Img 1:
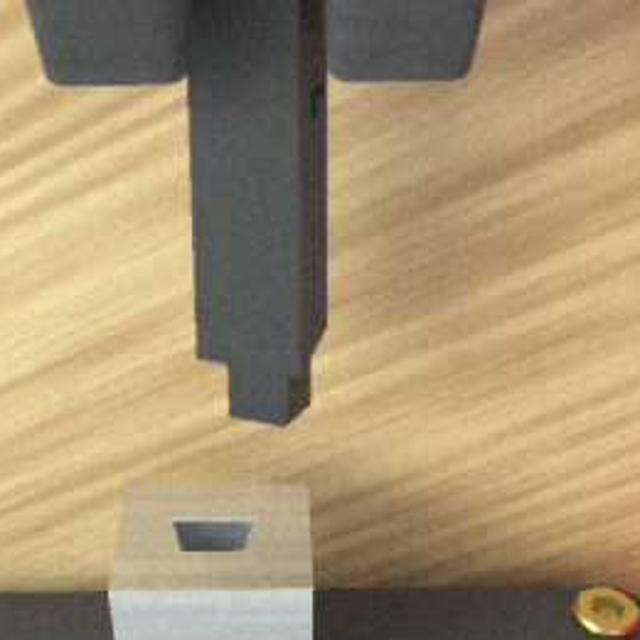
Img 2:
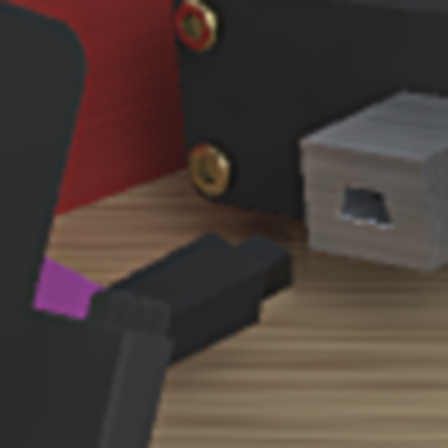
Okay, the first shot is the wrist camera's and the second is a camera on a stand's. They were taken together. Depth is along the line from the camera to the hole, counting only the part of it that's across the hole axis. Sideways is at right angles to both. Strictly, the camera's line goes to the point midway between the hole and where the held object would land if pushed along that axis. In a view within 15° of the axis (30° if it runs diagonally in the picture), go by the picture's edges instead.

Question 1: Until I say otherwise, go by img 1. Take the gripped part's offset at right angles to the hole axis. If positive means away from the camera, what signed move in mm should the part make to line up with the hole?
-3.0 mm
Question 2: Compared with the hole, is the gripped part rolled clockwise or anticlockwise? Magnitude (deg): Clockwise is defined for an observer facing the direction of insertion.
18 degrees clockwise
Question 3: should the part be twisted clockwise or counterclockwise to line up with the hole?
counterclockwise
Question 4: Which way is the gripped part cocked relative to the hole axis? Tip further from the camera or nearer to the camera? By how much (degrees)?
0 degrees
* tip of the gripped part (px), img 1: (264, 410)
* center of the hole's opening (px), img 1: (213, 534)
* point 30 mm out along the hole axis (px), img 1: (197, 238)
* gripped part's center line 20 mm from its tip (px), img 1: (260, 200)
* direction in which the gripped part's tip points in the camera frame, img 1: [0.01, 0.81, 0.59]
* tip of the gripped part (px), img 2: (273, 256)
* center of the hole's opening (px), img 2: (363, 205)
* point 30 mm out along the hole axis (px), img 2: (198, 290)
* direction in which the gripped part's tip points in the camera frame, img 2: [0.63, -0.24, 0.74]
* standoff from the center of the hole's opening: 11.5 mm
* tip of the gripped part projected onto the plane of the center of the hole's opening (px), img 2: (334, 225)
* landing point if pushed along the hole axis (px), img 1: (265, 509)
